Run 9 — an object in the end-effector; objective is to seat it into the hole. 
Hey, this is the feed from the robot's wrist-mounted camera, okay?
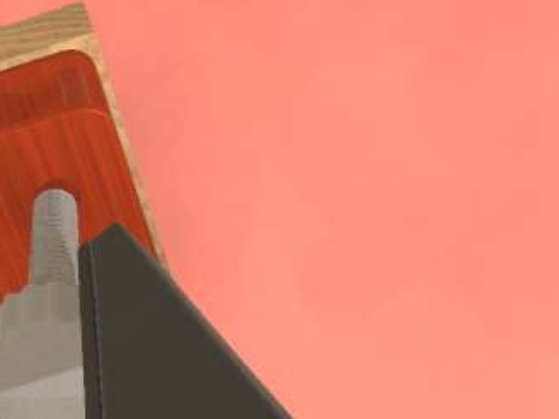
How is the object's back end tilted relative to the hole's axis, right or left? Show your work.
Tip at (55, 207)
30 mm back along its center line: (54, 337)
If it were straight, that would be at (75, 355)
The difference has a component of 18.2 px left
At about 7.49 px/mm, that's 18.2 / 7.49 = 2.4 mm
Its back end leans asin(2.4 / 30) = 5° that way, so its tip points right
=> Left

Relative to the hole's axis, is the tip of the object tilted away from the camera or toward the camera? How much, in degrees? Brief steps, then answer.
If it were straight, the object would be seen about 40° from end-on
It's seen about 33° from end-on
Its back end leans 40 - 33 = 7° toward the camera, so its tip points away from the camera
=> Away, 7 degrees

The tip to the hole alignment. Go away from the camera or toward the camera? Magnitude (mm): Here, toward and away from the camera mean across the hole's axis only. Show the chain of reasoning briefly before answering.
Tip at (55, 207), hole at (58, 197)
Gap along the axis ≈ 2.3 mm
Pushed straight in, it lands at (53, 198)
Its miss has a component of 0.7 px away from the camera
Scale that way ≈ 4.44 px/mm
Offset = 0.7 / 4.44 = 0.2 mm
=> Toward, 0.2 mm

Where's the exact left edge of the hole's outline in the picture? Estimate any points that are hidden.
(35, 200)

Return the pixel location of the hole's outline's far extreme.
(60, 215)

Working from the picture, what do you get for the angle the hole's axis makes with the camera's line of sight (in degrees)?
39 degrees

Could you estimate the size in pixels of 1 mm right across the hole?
5.5

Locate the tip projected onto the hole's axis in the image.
(59, 205)

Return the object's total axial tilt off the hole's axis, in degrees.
8 degrees
